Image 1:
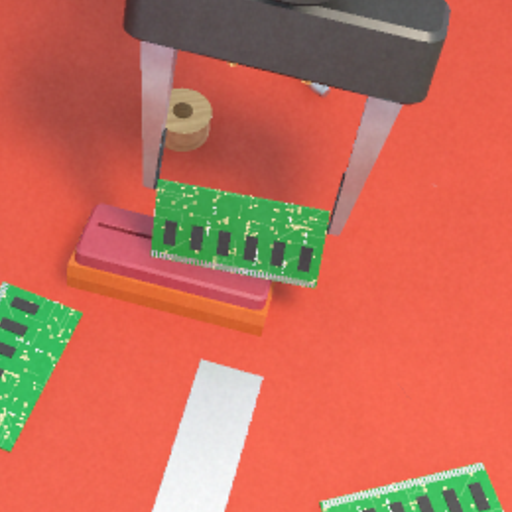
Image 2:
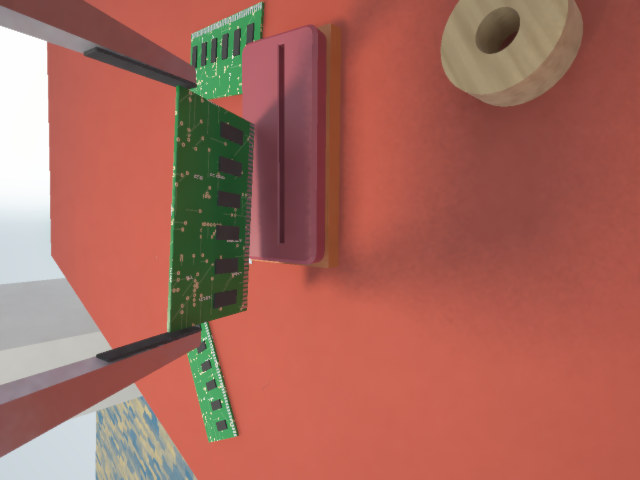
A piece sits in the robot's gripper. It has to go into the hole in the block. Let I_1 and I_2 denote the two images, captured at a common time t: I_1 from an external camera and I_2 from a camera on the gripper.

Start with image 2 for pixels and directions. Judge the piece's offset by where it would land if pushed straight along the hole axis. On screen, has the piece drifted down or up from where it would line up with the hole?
Down
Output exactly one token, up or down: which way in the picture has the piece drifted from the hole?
down
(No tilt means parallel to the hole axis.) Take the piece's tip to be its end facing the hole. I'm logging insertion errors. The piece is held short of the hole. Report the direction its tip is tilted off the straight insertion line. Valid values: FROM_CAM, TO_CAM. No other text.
FROM_CAM
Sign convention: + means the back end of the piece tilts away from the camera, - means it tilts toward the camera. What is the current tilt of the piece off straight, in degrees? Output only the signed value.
-7.0
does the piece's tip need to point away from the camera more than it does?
no
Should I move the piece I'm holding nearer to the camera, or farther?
I should move it nearer.
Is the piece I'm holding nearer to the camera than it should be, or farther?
It's farther than it should be.
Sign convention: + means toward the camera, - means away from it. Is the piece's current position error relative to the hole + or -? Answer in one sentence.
The error is -.
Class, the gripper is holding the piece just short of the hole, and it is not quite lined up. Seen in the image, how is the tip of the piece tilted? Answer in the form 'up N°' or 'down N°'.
down 5.2°
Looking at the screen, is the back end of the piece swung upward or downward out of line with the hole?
upward
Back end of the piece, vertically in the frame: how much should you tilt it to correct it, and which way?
5.2°, down
